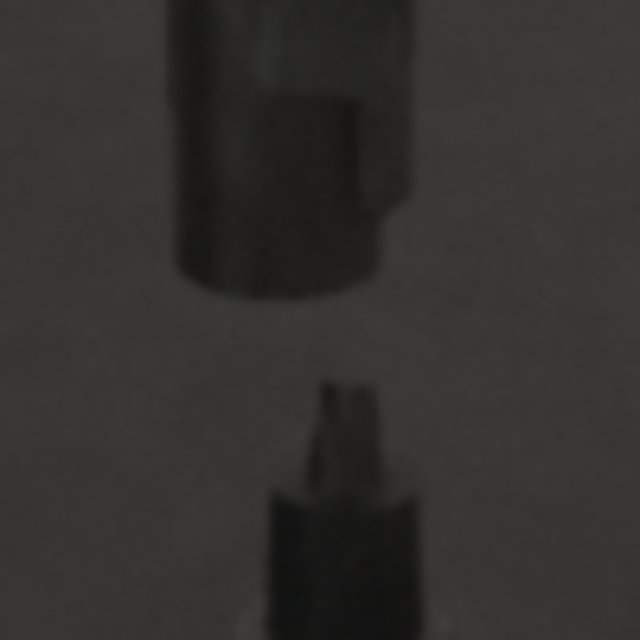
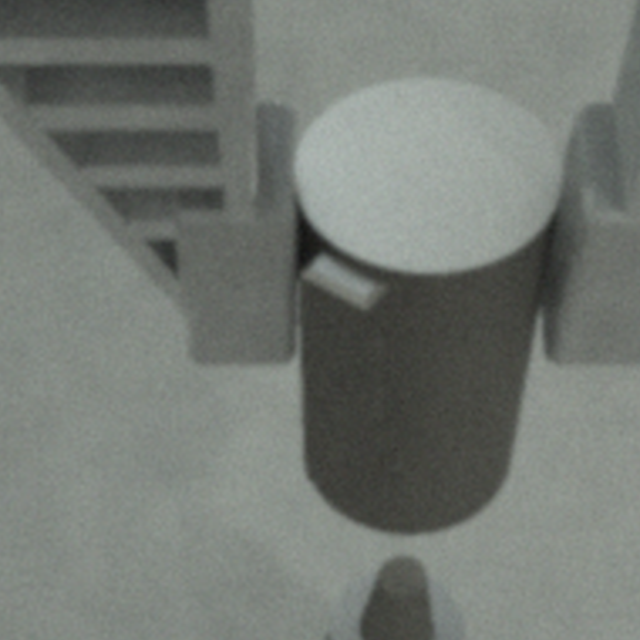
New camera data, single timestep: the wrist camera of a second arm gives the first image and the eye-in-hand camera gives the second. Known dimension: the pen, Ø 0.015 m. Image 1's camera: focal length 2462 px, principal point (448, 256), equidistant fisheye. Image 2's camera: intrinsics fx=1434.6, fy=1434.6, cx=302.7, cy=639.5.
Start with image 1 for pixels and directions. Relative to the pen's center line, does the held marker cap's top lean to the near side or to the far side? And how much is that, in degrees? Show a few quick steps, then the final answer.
If it were straight, the held marker cap would be seen about 68° from end-on
It's seen about 67° from end-on
Its top leans 68 - 67 = 1° to the near side, so its leading end points to the far side
=> near side, 1°
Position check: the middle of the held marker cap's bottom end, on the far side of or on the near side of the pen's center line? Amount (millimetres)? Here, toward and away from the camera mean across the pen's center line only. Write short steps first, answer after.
Image 1: leading end at (278, 258), pen at (347, 375)
Image 2: leading end at (406, 449), pen at (402, 576)
Let g be the gap along the axis, d the offset away from image 1's camera, and s the offset to the right in image 1
s ≈ -6.2 mm
In image 1 it looks 9.9 mm out along the axis: 0.91 g + 0.42 d + 0.01 s = 9.9
In image 2 it looks -1.0 mm across the axis (right is positive): 1.0 d - 0.01 s = -1.0
Solving: g = 11.4 mm, d = -1.1 mm
=> near side, 1.1 mm
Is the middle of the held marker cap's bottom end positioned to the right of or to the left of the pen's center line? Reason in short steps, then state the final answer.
Leading end at (278, 258), pen at (347, 375)
Gap along the axis ≈ 11.5 mm
Pushed straight on, it lands at (277, 379)
Its miss has a component of 70.3 px left
Scale that way ≈ 11.31 px/mm
Offset = 70.3 / 11.31 = 6.2 mm
=> left
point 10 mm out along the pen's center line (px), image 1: (349, 270)
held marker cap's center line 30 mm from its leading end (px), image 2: (425, 195)
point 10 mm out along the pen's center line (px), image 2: (409, 518)
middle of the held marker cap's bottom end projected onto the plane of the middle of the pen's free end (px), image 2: (399, 518)
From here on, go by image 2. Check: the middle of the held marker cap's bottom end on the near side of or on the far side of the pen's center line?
far side
